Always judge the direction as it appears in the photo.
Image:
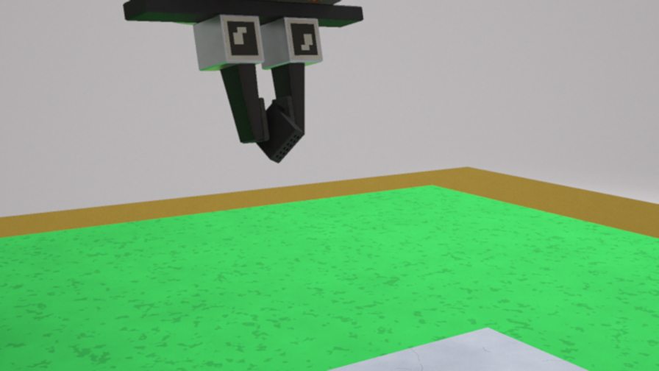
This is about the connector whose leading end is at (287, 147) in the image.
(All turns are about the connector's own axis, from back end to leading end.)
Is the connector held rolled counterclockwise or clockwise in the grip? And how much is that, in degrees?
25.8 degrees clockwise
